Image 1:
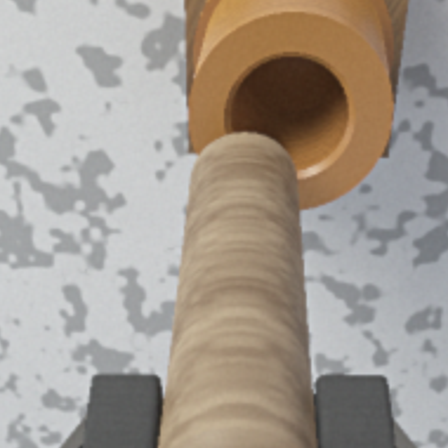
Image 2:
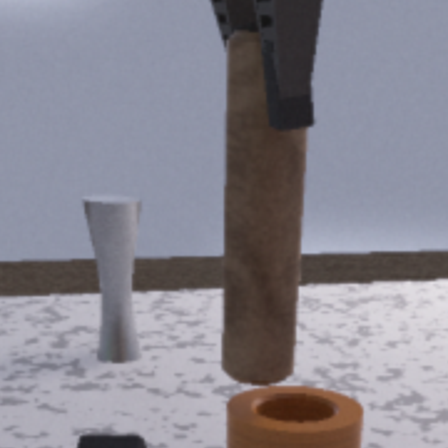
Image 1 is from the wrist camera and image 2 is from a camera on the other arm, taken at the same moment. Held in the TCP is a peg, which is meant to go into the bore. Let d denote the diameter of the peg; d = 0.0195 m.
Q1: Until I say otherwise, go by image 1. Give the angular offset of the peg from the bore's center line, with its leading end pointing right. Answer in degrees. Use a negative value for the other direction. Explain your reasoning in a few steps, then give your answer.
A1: Leading end at (243, 179)
50 mm back along its center line: (240, 341)
If it were straight, that would be at (223, 341)
The difference has a component of 16.5 px right
At about 7.06 px/mm, that's 16.5 / 7.06 = 2.3 mm
Its back end leans asin(2.3 / 50) = 3° that way, so its leading end points left
Final answer: -3

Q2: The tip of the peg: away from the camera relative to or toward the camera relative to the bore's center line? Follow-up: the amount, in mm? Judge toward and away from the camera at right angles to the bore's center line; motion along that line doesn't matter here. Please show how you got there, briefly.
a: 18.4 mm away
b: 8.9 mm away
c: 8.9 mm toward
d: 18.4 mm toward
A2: Image 1: leading end at (243, 179), bore at (289, 119)
Image 2: leading end at (257, 375), bore at (295, 407)
Let g be the gap along the axis, d the offset away from image 1's camera, and s the offset to the right in image 1
s ≈ -7.2 mm
In image 1 it looks 10.5 mm out along the axis: 0.39 g + 0.92 d + 0.05 s = 10.5
In image 2 it looks 8.0 mm out along the axis: 0.94 g - 0.09 d - 0.32 s = 8.0
Solving: g = 6.9 mm, d = 8.9 mm
Final answer: b

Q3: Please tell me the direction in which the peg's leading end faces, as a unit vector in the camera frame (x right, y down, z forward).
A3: [0.06, -0.67, 0.74]

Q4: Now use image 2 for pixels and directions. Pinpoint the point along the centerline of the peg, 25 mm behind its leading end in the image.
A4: (261, 282)

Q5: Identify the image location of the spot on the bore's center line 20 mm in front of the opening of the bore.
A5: (298, 333)

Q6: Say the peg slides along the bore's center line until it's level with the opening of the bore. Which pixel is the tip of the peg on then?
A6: (257, 399)

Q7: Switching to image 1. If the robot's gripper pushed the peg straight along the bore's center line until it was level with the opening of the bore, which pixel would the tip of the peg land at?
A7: (245, 162)
